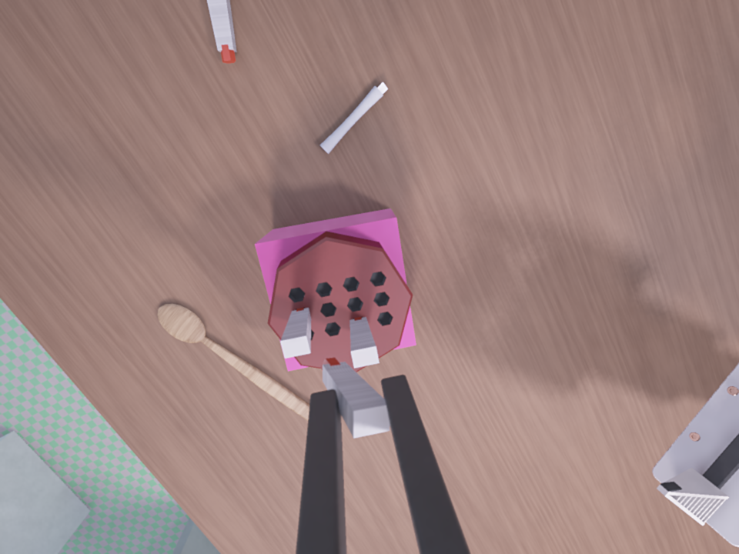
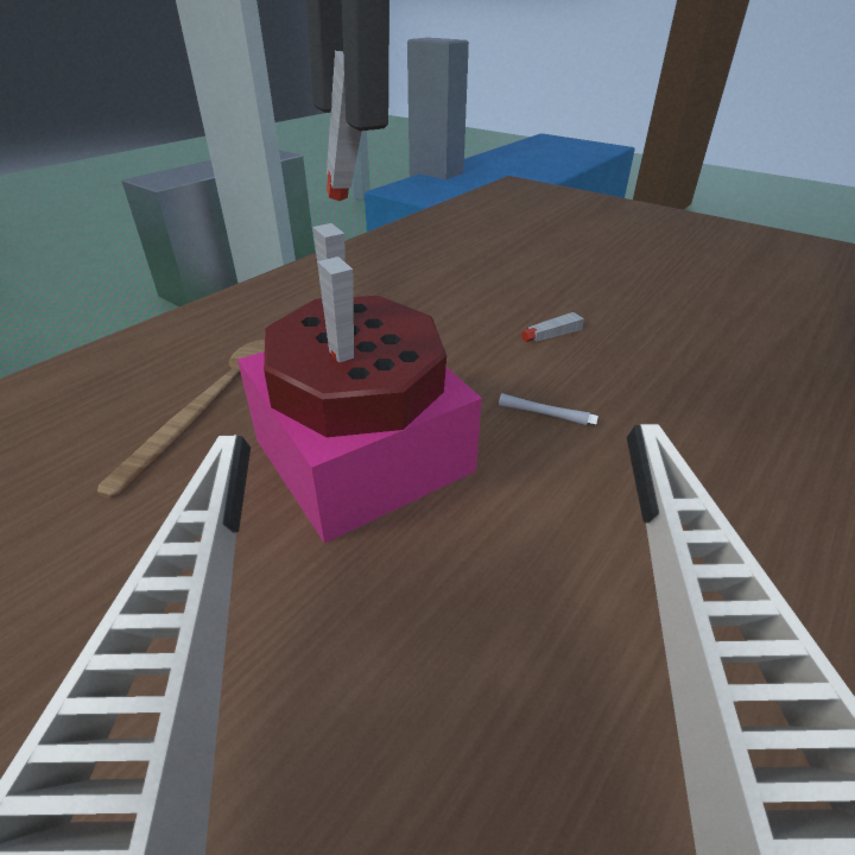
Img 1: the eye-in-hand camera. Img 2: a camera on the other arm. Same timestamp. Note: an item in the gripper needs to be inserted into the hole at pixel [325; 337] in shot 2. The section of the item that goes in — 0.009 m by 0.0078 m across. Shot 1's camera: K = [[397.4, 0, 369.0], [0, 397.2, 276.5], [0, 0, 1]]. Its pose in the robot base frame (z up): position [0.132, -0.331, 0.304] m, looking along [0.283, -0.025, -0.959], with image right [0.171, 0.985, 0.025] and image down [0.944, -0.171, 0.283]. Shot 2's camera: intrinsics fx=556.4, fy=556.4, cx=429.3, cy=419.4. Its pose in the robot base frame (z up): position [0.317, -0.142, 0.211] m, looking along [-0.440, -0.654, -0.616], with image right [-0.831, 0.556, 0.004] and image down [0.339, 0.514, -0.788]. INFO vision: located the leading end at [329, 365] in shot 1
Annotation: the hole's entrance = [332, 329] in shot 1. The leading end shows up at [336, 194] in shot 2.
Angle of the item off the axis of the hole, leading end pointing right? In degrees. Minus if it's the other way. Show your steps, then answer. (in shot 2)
Leading end at [336, 194]
20 mm back along its center line: [342, 148]
If it were straight, that would be at [333, 142]
The difference has a component of 8.5 px right
At about 2.63 px/mm, that's 8.5 / 2.63 = 3.2 mm
Its tail end leans asin(3.2 / 20) = 9° that way, so its leading end points left
So: -9
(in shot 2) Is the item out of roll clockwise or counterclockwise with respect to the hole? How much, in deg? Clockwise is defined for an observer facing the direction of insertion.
12° clockwise
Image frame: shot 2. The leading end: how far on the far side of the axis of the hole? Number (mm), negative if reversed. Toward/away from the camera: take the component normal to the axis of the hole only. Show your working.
Shot 2: leading end at [336, 194], hole at [325, 337]
Shot 1: leading end at [329, 365], hole at [332, 329]
Let g be the gap along the axis, d the offset away from shot 2's camera, and s the offset to the right in shot 2
s ≈ 9.8 mm
In shot 2 it looks 57.4 mm out along the axis: 0.84 g + 0.54 d - 0.01 s = 57.4
In shot 1 it looks -1.6 mm across the axis (right is positive): -0.97 d + 0.24 s = -1.6
Solving: g = 65.8 mm, d = 4.1 mm
So: 4.1
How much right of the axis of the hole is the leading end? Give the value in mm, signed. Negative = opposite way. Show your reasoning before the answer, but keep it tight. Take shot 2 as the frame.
Leading end at [336, 194], hole at [325, 337]
Gap along the axis ≈ 65.9 mm
Pushed straight in, it lands at [345, 332]
Its miss has a component of 20.4 px right
Scale that way ≈ 2.09 px/mm
Offset = 20.4 / 2.09 = 9.8 mm
So: 9.8
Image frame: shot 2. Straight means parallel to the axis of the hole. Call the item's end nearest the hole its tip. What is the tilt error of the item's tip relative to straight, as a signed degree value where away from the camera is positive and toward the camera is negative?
+15°
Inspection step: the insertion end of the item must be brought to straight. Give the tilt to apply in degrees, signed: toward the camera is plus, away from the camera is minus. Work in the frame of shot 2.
15°
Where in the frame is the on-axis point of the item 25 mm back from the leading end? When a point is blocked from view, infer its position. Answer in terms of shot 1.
[347, 388]
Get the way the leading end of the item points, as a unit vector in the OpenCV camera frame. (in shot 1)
[-0.37, -0.16, 0.92]
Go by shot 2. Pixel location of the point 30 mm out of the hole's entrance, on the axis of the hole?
[320, 280]
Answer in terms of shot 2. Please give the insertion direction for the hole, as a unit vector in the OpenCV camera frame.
[-0.04, 0.75, 0.66]
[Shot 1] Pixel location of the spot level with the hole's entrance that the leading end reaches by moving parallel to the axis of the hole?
[329, 313]
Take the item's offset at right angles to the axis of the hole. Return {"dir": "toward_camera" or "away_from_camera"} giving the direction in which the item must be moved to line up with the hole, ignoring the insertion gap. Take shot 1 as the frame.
{"dir": "away_from_camera"}
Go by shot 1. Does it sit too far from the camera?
No.
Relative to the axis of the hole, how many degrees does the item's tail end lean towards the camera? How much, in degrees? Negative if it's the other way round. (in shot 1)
6
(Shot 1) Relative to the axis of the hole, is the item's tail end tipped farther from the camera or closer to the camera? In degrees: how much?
6° closer
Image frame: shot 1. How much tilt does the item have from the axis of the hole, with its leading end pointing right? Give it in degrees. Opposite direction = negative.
-16
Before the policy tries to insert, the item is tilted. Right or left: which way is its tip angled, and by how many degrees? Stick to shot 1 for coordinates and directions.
Left, 16 degrees
